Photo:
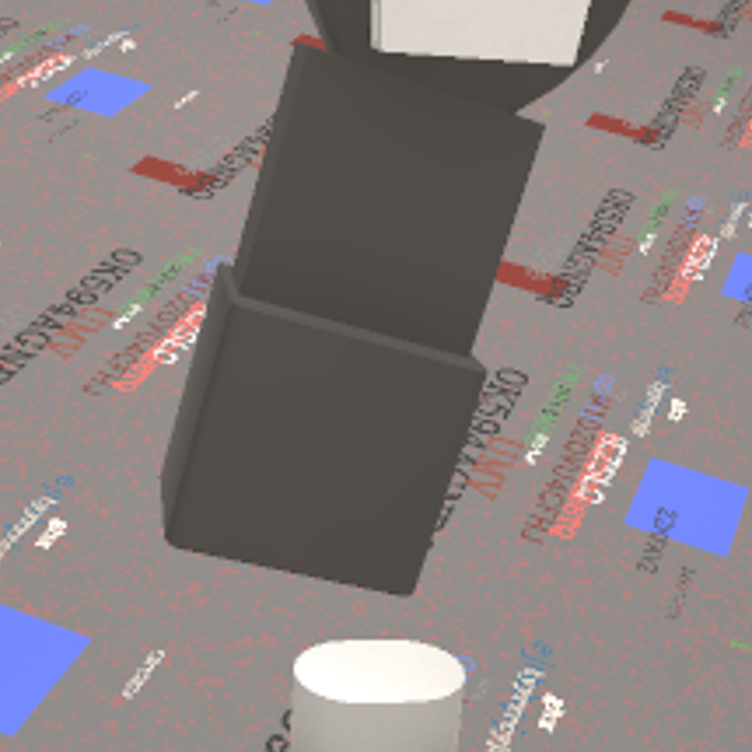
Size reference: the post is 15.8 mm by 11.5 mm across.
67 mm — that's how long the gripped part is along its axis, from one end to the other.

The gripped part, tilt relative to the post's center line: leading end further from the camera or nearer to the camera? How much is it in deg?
Nearer, 4°

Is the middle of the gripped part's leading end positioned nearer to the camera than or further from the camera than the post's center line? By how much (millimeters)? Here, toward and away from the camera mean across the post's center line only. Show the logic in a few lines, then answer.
Leading end at x=282, y=535, post at x=380, y=670
Gap along the axis ≈ 12.4 mm
Pushed straight on, it lands at x=274, y=658
Its miss has a component of 4.2 px further from the camera
Scale that way ≈ 5.31 px/mm
Offset = 4.2 / 5.31 = 0.8 mm
Answer: Further, 0.8 mm

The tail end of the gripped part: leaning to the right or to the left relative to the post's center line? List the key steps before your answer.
Leading end at x=282, y=535
30 mm back along its center line: x=381, y=207
If it were straight, that would be at x=302, y=195
The difference has a component of 79.2 px to the right
At about 12.3 px/mm, that's 79.2 / 12.3 = 6.4 mm
Its tail end leans asin(6.4 / 30) = 12° that way, so its leading end points to the left
Answer: Right

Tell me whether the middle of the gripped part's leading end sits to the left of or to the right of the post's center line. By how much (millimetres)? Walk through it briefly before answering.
Leading end at x=282, y=535, post at x=380, y=670
Gap along the axis ≈ 12.4 mm
Pushed straight on, it lands at x=274, y=658
Its miss has a component of 105.9 px to the left
Scale that way ≈ 10.91 px/mm
Offset = 105.9 / 10.91 = 9.7 mm
Answer: Left, 9.7 mm
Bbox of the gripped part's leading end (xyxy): [158, 475, 415, 600]
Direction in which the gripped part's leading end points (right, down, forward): [-0.31, 0.91, 0.28]
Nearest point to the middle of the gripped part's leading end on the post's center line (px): x=391, y=547
